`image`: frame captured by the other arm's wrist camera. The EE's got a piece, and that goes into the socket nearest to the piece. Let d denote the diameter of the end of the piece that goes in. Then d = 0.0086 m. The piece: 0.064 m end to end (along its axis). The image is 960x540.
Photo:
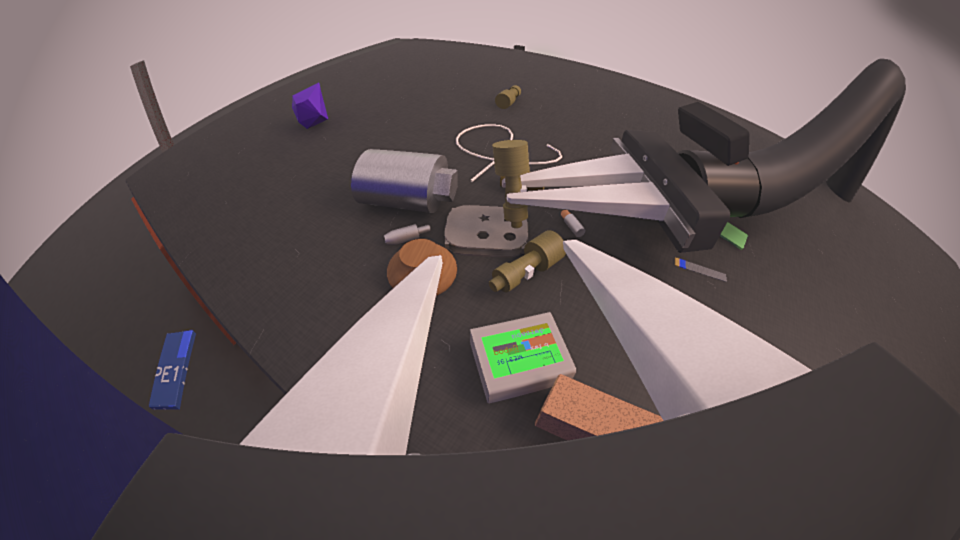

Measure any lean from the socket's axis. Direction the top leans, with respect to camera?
Away from the camera.
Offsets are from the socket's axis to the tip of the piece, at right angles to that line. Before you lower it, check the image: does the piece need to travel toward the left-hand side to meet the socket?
Yes
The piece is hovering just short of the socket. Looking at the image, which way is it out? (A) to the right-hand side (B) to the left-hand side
A
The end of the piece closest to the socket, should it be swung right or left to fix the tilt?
It should be swung left.
